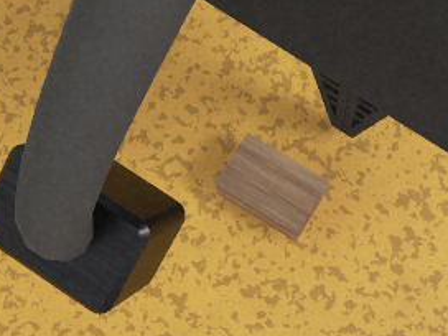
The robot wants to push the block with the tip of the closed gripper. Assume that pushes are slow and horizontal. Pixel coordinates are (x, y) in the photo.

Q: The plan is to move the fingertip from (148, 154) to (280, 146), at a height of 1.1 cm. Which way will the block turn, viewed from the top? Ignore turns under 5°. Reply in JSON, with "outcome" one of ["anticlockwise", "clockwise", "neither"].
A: {"outcome": "clockwise"}
